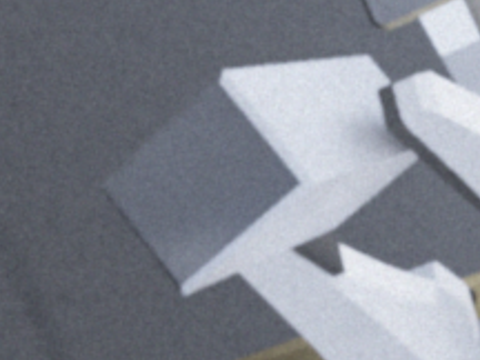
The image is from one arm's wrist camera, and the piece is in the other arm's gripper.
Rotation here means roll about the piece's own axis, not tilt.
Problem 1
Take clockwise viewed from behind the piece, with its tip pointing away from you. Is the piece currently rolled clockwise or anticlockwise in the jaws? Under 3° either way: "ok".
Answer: clockwise
